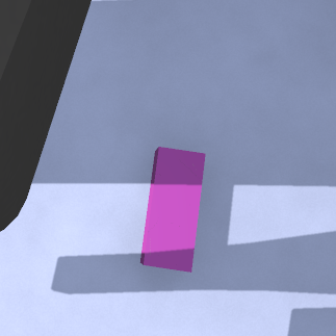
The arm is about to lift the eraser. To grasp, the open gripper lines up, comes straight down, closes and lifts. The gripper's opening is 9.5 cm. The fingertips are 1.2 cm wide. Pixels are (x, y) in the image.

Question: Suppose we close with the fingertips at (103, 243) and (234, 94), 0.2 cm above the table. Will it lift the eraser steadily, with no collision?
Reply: No
